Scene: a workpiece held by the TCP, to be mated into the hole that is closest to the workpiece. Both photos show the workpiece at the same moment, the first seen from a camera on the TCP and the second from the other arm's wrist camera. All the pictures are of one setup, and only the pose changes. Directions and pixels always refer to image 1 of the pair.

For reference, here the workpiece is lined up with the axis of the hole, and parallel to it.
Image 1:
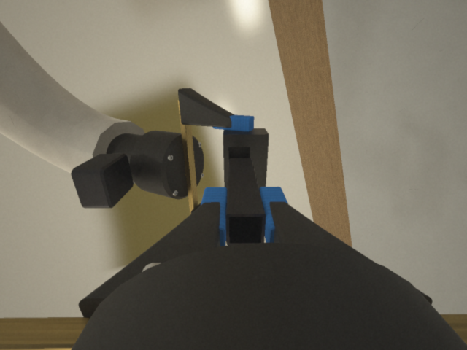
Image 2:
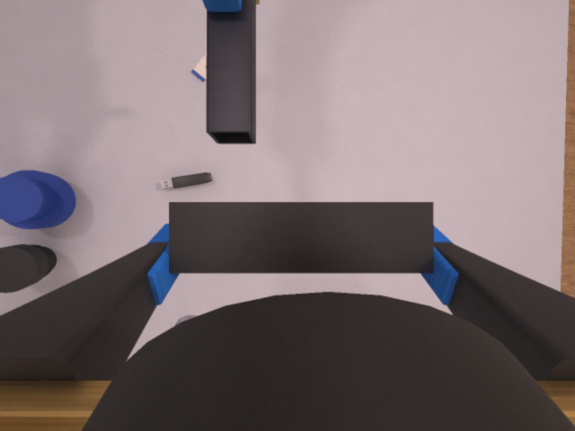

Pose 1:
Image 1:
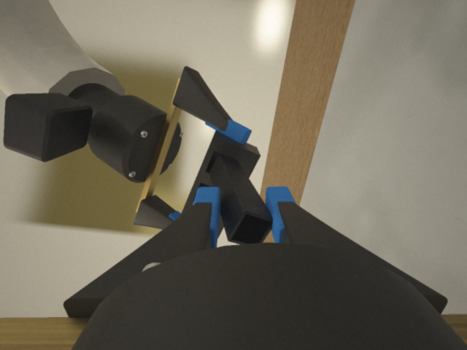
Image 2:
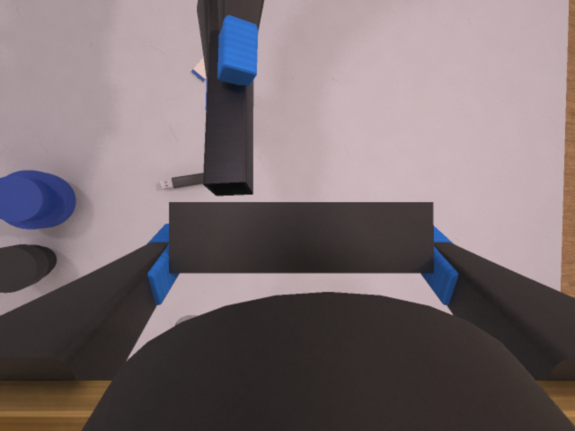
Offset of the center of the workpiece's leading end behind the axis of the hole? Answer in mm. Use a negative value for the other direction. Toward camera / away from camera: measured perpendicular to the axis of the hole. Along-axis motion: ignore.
-0.9

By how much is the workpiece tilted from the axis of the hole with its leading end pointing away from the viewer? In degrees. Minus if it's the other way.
-2

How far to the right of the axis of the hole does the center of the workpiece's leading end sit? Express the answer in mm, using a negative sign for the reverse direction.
2.3

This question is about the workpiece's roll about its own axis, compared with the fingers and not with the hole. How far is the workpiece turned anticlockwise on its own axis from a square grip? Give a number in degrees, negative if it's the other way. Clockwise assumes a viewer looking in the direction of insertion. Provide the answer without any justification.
-28
